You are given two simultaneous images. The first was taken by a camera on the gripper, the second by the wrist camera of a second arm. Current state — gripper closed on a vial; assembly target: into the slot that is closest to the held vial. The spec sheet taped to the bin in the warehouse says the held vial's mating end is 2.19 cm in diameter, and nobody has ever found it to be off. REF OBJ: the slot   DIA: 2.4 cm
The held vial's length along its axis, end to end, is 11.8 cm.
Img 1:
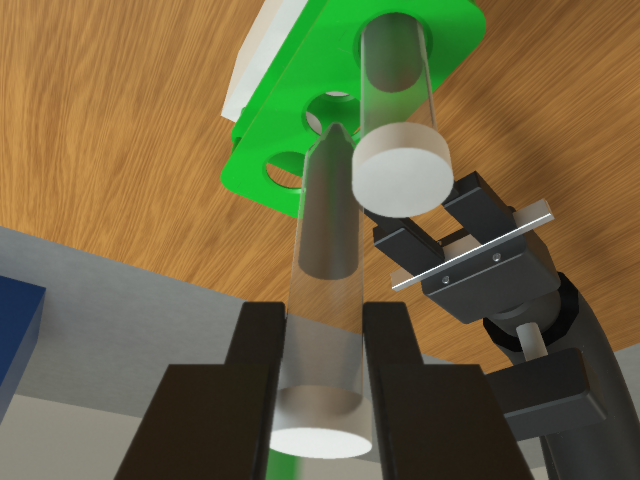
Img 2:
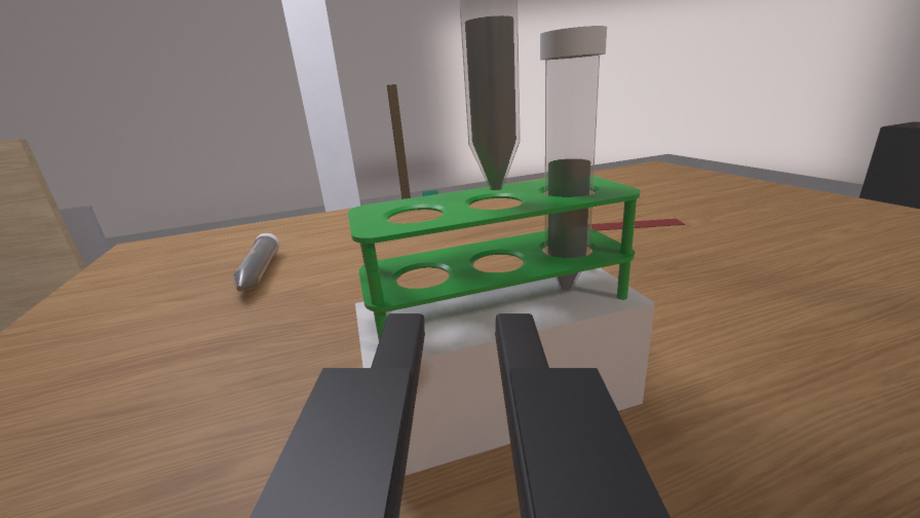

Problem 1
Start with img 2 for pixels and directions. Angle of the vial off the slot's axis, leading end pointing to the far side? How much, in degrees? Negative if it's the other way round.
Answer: -1
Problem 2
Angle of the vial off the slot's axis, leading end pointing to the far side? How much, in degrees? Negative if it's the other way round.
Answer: -1
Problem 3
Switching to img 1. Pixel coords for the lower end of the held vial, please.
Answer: (336, 127)
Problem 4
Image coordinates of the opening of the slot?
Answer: (335, 118)
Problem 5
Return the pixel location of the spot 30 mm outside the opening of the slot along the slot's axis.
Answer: (332, 172)
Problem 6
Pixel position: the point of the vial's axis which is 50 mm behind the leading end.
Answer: (330, 225)
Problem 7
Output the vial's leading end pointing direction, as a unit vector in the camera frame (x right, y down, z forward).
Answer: [0.06, -0.79, 0.61]
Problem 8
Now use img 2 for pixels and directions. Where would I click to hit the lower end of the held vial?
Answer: (496, 188)
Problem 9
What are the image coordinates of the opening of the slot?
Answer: (495, 200)
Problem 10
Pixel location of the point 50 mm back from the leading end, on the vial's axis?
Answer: (490, 64)
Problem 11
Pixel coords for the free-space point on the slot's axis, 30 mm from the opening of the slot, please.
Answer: (492, 130)
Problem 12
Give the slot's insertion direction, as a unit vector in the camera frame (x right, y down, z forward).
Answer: [0.08, 0.92, 0.39]
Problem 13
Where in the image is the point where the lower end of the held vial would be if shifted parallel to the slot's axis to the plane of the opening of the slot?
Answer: (496, 200)
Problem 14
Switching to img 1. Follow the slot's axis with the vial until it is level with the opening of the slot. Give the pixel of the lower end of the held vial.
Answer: (336, 118)
